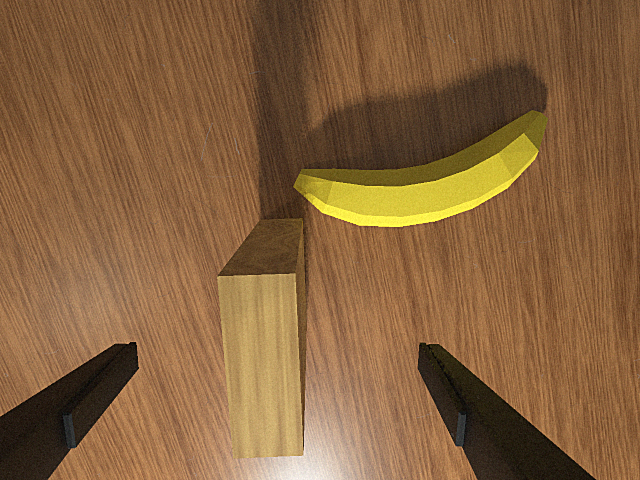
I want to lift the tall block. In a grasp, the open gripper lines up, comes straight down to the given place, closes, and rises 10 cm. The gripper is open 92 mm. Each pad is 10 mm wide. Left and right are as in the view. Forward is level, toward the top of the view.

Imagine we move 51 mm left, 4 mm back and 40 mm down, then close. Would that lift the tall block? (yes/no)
no

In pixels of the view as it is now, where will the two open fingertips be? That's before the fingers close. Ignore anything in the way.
(56, 319) and (274, 319)

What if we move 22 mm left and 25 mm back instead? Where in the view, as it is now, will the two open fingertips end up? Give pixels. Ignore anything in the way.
(79, 424) and (350, 423)

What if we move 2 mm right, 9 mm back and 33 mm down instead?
(178, 336) and (400, 337)
